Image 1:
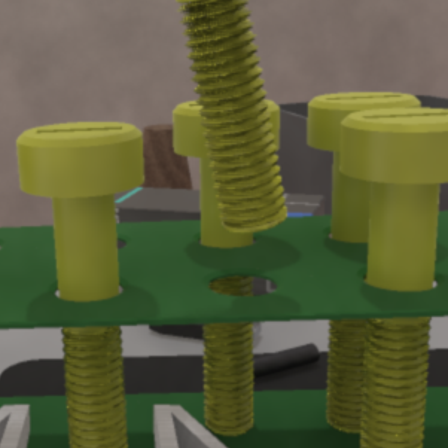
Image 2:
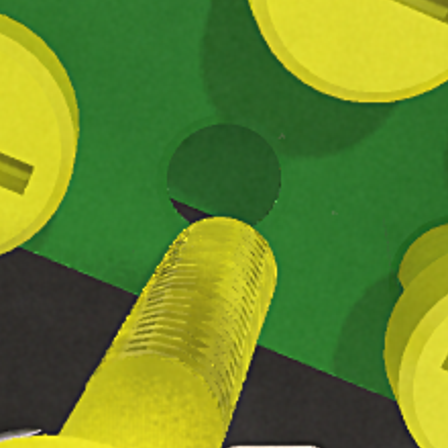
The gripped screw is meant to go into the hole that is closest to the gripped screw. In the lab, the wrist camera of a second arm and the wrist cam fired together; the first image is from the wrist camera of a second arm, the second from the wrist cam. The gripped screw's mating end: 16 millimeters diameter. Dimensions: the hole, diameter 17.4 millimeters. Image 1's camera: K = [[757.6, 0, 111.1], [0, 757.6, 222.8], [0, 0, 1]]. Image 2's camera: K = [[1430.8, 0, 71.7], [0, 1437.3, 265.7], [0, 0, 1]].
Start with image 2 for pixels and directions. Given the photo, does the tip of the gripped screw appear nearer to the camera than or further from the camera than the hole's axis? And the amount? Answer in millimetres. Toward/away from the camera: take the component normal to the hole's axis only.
Further, 7.4 mm

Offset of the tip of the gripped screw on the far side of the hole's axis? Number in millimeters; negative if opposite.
7.4

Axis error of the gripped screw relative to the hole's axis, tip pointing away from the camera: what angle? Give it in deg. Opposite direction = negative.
3

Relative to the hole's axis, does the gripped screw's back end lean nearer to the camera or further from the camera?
Nearer

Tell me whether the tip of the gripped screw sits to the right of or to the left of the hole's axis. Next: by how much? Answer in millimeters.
Left, 2.5 mm

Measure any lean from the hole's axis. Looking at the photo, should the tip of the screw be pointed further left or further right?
It should be pointed further left.
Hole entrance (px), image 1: (242, 281)
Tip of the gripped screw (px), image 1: (254, 221)
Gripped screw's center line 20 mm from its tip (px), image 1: (239, 140)
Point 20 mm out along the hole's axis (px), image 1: (242, 204)
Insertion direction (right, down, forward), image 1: [0.05, 0.96, 0.27]
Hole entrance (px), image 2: (224, 181)
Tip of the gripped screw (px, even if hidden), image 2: (221, 268)
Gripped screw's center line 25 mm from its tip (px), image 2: (193, 330)
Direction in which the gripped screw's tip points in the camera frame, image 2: [0.24, -0.31, 0.92]
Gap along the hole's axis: 17.8 mm
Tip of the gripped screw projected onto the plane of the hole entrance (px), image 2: (215, 230)
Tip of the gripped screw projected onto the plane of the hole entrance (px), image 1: (254, 291)

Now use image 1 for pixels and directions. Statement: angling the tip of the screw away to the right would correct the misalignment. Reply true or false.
false

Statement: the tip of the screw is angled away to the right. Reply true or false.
true
